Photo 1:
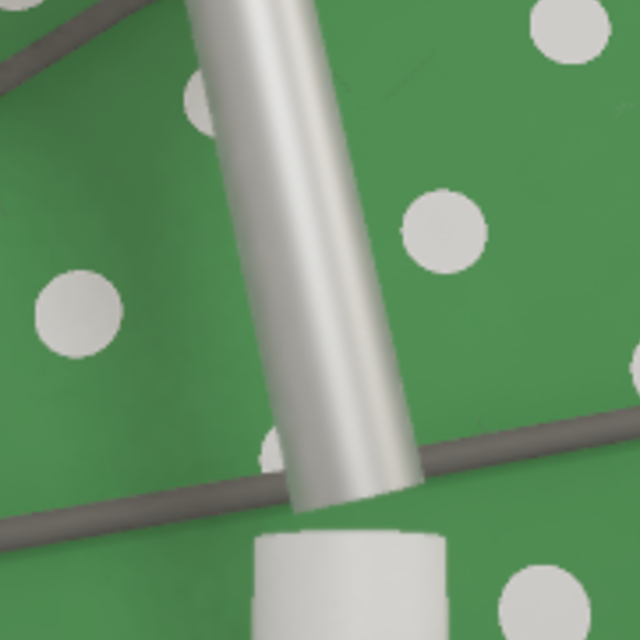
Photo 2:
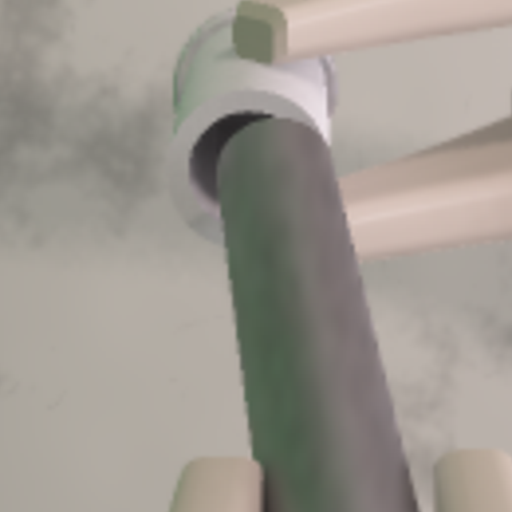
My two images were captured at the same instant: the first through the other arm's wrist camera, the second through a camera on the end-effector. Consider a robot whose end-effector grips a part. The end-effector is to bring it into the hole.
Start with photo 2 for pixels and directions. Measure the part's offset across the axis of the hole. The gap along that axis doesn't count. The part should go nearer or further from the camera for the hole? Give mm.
Further, 1.0 mm.
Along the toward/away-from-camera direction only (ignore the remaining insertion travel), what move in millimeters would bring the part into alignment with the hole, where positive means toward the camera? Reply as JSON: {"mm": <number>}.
{"mm": -1.0}
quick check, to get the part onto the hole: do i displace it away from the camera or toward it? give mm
away from the camera, 1.0 mm
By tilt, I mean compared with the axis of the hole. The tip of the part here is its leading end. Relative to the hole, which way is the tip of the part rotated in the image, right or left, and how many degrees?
Left, 6.7 degrees
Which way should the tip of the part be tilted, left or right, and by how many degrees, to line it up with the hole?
Right, 6.7 degrees
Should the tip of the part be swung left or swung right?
It should be swung right.
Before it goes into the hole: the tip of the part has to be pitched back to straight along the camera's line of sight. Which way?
Away from the lens
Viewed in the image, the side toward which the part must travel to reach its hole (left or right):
Left
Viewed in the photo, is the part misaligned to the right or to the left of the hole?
Right
